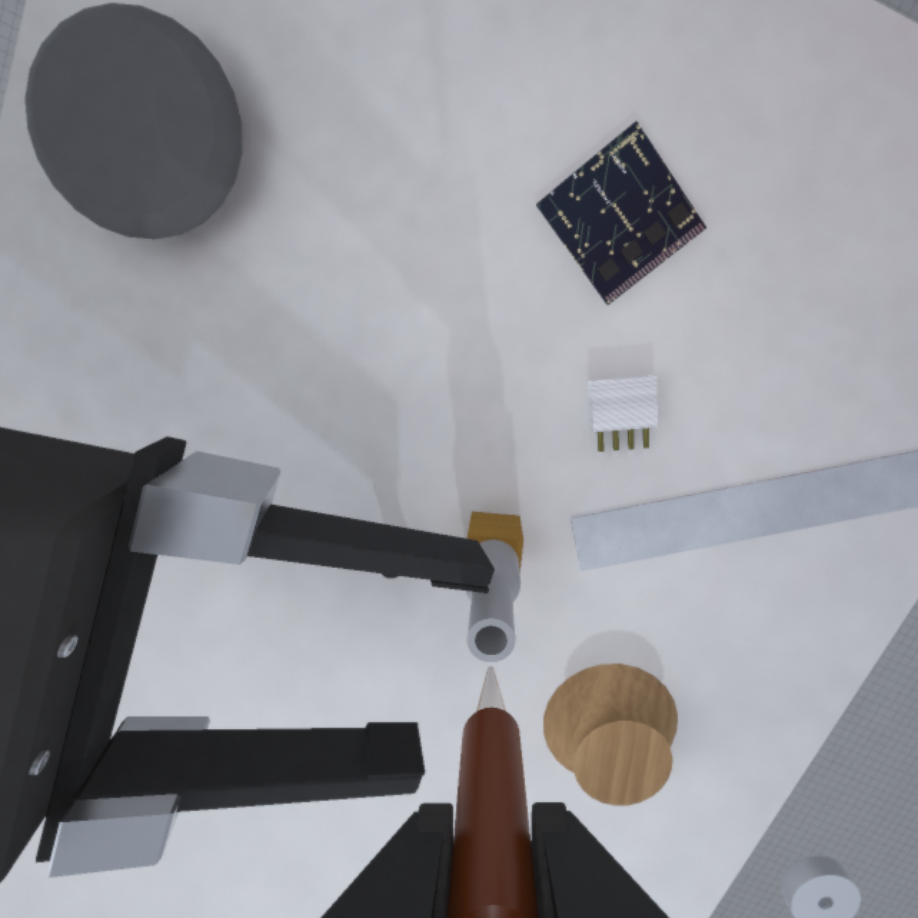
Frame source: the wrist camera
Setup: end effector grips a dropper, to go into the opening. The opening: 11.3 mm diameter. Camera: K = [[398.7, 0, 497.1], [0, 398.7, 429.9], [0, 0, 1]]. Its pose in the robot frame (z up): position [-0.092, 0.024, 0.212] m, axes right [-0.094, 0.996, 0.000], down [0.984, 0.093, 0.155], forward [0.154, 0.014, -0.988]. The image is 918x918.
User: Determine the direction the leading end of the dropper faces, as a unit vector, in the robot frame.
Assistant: [0.16, -0.01, -0.99]
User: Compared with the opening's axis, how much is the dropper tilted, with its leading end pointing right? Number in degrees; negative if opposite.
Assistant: -1
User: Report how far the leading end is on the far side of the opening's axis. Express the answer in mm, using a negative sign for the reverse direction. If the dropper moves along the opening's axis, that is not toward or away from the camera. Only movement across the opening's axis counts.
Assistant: 5
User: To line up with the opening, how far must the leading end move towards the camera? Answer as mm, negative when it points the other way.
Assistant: 5
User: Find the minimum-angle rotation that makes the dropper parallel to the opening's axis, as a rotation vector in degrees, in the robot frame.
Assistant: [0, 9, 0]
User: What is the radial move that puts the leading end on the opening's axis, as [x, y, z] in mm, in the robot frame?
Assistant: [-5.0, -0.4, 0.0]
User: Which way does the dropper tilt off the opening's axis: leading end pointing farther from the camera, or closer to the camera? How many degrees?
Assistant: 9° farther
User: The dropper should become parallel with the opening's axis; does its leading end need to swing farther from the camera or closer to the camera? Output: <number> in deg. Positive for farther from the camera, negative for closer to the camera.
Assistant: -9
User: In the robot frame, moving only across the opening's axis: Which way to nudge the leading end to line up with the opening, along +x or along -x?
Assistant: -x
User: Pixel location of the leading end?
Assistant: (490, 669)
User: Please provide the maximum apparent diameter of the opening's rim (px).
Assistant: 32
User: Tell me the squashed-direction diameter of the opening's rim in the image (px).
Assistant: 29
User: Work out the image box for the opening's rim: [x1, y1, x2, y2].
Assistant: [474, 625, 507, 655]
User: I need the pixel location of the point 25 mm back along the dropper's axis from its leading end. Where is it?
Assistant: (491, 725)
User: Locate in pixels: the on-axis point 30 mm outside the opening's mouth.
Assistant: (489, 715)
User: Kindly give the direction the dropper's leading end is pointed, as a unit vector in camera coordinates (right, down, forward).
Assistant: [-0.02, 0.00, 1.00]
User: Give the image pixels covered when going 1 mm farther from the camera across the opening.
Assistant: 2.6
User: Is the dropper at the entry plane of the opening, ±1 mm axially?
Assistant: no
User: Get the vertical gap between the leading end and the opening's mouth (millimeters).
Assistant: 7
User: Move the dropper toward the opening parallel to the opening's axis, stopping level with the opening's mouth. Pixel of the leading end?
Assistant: (491, 653)
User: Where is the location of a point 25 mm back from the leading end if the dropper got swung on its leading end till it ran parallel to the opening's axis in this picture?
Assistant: (489, 738)
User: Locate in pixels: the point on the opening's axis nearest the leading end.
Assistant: (490, 655)
